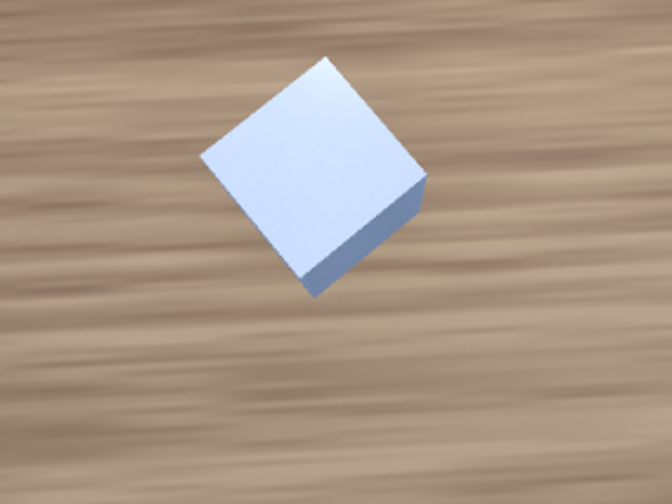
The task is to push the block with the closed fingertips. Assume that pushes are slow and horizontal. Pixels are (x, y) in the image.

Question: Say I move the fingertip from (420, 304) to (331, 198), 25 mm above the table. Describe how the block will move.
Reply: It slides along with almost no turn.
